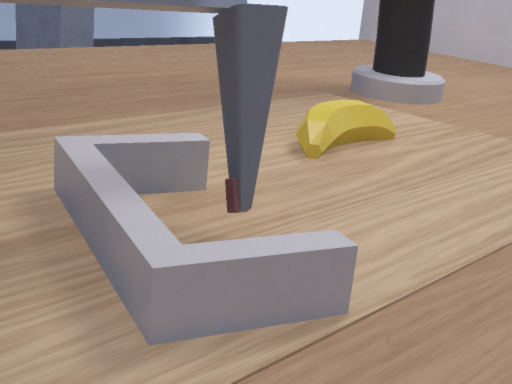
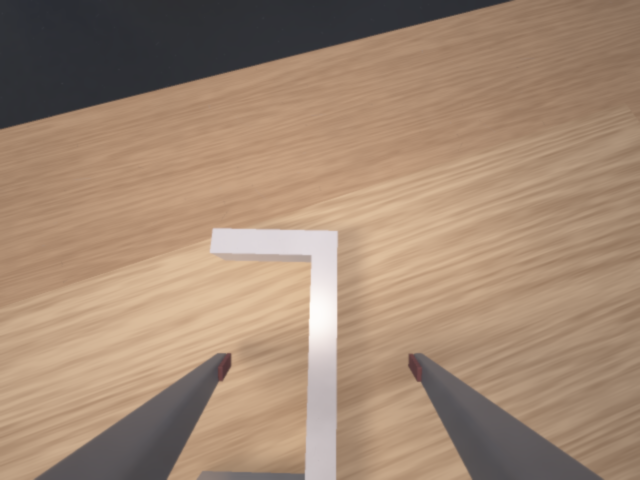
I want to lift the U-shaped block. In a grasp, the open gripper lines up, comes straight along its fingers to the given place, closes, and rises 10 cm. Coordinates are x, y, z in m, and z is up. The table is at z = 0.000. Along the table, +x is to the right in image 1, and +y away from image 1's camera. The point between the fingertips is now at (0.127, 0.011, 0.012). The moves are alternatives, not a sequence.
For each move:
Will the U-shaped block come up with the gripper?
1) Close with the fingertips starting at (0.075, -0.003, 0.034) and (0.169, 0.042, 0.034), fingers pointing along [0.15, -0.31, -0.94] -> No
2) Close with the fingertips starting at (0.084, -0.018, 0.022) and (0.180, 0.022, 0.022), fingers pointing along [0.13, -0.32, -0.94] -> Yes
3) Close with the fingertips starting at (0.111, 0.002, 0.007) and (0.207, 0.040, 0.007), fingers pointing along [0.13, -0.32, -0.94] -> Yes
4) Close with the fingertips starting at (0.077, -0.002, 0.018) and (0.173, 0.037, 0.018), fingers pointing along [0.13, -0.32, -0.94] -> Yes
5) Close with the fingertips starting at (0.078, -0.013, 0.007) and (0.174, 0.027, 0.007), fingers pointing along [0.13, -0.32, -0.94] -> Yes
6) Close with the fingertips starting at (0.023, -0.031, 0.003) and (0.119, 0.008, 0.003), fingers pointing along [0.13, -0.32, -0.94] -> No
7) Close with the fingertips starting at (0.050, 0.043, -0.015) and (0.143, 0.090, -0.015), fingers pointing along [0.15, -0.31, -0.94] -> No
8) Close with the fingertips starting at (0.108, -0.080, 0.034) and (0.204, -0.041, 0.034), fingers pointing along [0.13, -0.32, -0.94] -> No
